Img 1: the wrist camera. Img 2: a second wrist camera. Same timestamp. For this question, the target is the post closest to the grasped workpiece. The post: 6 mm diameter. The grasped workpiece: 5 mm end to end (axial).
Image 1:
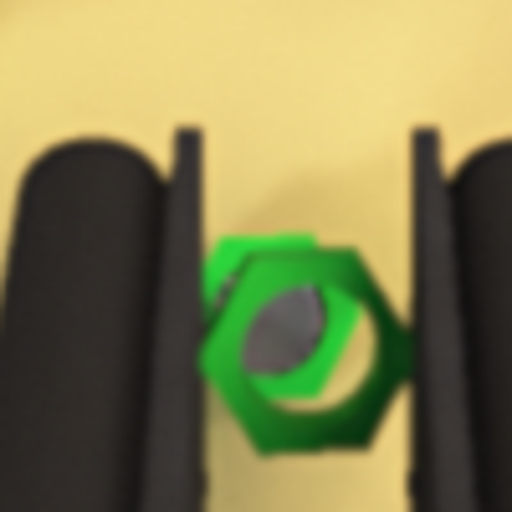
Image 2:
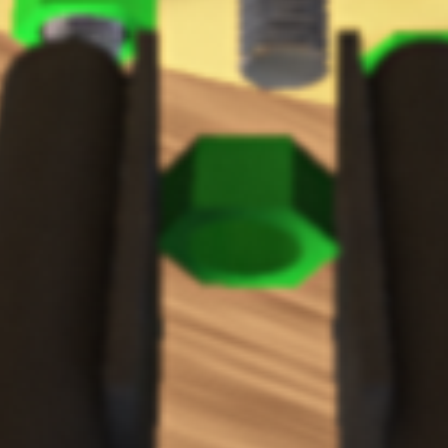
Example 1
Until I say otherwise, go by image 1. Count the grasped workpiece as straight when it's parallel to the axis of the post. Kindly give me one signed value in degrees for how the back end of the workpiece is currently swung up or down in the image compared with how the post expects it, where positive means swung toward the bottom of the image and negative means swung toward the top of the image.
+6.6°
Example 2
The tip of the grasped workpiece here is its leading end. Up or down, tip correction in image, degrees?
Down 6.6°
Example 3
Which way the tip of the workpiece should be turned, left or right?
It should be turned to the right.
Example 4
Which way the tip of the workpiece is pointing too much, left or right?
It points too much to the left.
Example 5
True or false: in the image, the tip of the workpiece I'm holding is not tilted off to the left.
False
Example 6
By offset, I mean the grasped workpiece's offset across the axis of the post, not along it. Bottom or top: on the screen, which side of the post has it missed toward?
bottom
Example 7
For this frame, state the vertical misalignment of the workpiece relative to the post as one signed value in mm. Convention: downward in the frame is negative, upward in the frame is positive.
-1 mm
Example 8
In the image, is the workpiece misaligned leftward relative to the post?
No
